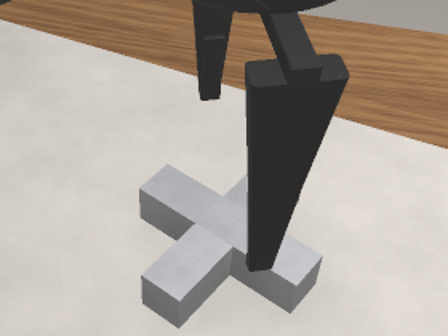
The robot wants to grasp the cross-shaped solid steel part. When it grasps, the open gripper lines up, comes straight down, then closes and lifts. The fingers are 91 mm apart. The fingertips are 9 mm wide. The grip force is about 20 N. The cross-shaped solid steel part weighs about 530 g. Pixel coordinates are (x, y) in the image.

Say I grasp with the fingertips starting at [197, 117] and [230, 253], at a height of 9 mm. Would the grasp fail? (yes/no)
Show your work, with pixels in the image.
Way in: a finger hits the cross-shaped solid steel part at [242, 238].
Answer: yes
